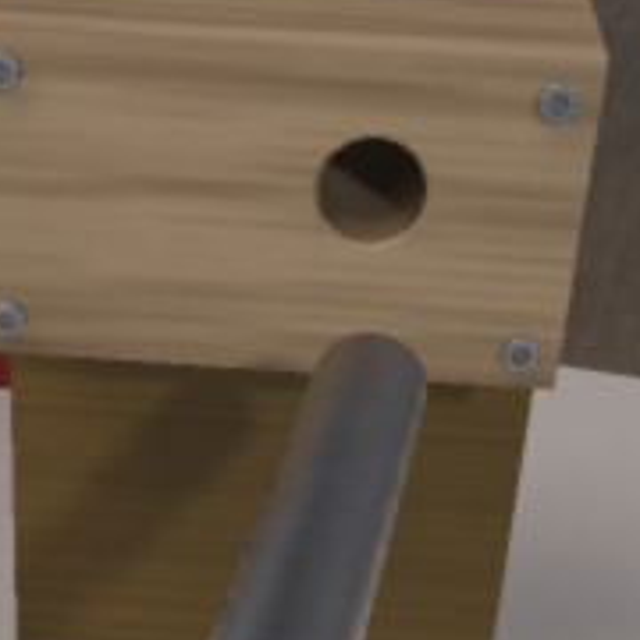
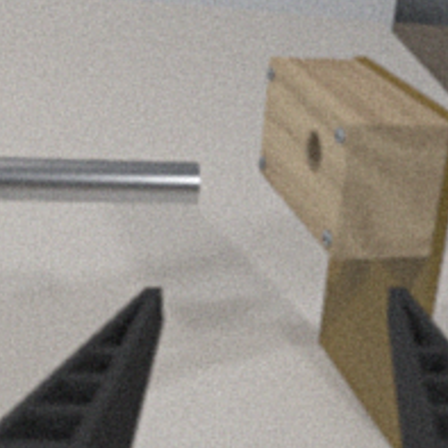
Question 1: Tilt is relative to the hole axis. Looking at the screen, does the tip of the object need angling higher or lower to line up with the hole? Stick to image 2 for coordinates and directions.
Higher

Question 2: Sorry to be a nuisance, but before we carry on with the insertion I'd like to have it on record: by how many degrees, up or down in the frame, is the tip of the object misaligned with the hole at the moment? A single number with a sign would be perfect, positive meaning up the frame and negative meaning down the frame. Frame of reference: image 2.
-2.1°

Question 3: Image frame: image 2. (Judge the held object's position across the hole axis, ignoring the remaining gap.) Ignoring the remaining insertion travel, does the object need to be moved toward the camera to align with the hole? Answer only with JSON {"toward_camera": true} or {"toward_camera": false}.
{"toward_camera": true}

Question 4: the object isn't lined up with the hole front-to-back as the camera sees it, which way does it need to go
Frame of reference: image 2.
forward, toward the camera

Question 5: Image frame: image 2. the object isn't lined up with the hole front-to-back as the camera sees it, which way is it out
back, away from the camera

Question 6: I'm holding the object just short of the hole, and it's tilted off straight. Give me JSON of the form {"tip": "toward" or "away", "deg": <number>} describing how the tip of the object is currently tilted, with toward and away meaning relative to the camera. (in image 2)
{"tip": "toward", "deg": 6.2}

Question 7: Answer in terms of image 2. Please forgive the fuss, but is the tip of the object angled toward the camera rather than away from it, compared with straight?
Yes

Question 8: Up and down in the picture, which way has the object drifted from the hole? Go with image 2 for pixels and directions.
Down

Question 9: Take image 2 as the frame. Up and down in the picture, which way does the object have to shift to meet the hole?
Up

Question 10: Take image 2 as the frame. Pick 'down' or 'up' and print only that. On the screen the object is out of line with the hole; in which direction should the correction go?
up
